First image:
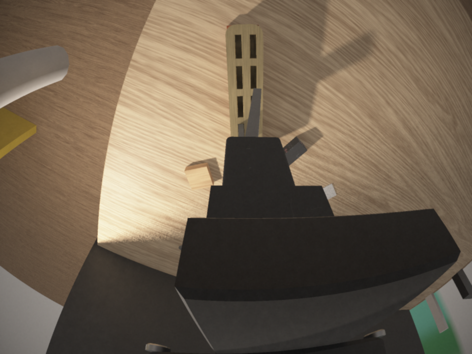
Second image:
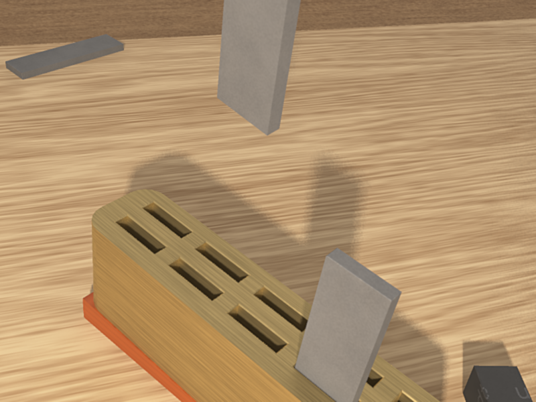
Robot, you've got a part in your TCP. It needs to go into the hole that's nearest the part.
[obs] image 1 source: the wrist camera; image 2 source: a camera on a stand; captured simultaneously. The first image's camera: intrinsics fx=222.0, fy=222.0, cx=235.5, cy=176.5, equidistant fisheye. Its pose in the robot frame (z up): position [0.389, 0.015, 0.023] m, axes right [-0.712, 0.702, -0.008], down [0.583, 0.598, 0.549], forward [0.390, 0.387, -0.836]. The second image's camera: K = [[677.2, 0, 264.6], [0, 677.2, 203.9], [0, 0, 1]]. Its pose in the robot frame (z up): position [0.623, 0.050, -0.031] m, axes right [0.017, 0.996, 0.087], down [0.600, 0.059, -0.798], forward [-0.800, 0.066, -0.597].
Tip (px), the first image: (256, 103)
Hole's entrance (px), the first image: (253, 77)
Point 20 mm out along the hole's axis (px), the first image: (254, 81)
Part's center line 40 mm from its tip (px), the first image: (254, 127)
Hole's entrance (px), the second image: (221, 261)
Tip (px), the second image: (247, 113)
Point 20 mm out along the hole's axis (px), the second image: (226, 227)
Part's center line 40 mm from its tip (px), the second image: (259, 15)
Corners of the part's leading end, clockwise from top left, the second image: (216, 98), (229, 91), (279, 129), (267, 136)
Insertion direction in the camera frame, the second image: [-0.14, 0.76, 0.63]
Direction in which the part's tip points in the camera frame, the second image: [-0.11, 0.67, 0.73]
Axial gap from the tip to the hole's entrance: 80 mm
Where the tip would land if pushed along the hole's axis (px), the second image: (224, 269)
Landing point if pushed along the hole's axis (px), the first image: (251, 81)
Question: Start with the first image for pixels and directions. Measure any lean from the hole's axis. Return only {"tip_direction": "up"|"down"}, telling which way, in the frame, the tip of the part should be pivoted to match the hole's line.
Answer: {"tip_direction": "down"}
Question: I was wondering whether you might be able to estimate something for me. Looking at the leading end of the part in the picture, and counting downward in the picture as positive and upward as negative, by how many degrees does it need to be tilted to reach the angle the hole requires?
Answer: +3.9°
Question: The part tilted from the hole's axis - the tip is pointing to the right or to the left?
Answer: Right
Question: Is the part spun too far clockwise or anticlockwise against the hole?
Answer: clockwise
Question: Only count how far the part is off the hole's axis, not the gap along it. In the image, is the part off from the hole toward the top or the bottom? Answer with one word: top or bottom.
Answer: bottom
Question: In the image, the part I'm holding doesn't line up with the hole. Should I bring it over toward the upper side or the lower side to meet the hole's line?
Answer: upper
